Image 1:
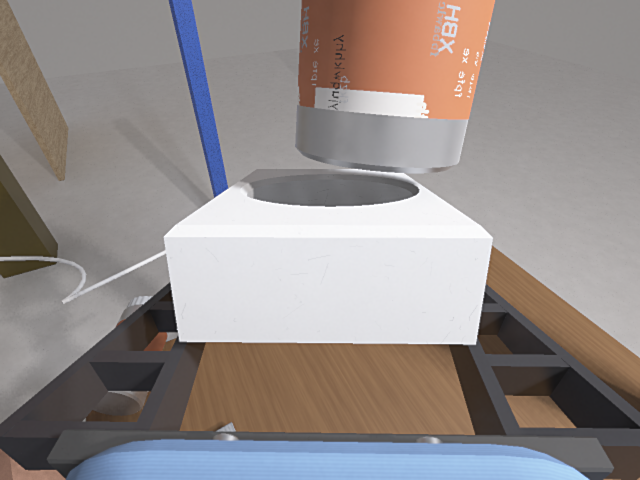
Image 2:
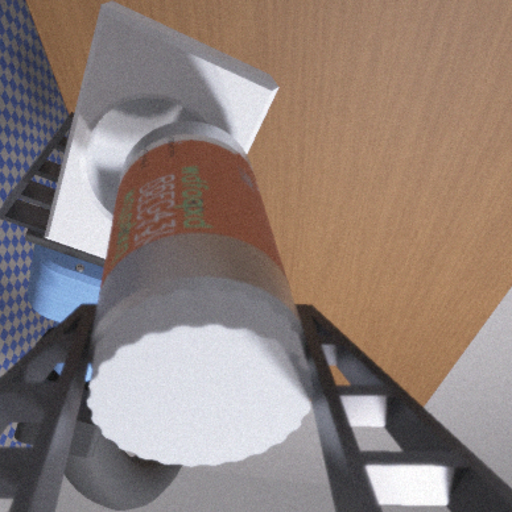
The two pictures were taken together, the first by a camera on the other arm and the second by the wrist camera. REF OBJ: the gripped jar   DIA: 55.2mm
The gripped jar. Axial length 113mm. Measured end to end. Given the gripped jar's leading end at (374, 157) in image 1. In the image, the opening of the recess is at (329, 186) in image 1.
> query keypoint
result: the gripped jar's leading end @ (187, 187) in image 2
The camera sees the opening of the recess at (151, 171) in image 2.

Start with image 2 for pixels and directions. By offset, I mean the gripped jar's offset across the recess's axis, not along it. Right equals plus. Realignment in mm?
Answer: -15.7 mm

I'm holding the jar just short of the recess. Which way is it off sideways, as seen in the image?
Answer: Right.

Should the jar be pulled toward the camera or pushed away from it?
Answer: pulled

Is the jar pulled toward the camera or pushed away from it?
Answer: pushed

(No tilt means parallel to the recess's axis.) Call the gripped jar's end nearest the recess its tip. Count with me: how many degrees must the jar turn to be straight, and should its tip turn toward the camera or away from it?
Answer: 5 degrees, away from the camera.

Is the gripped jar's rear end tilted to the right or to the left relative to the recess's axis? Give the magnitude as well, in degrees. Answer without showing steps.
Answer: Right, 3°

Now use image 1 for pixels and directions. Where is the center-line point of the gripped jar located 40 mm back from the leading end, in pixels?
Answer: (391, 24)

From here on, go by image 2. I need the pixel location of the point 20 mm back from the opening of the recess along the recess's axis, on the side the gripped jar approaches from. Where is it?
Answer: (147, 188)

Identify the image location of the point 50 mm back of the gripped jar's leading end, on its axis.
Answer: (191, 255)

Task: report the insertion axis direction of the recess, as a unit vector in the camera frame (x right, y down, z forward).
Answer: [0.02, -0.59, 0.80]

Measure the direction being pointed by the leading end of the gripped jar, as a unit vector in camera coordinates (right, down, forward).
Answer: [-0.03, -0.66, 0.75]

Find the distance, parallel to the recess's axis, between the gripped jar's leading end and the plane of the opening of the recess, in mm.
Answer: 9.9 mm

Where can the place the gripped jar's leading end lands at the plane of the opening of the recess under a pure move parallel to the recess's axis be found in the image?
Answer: (187, 178)

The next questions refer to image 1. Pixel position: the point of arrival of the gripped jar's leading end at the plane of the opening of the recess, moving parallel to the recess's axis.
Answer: (372, 185)
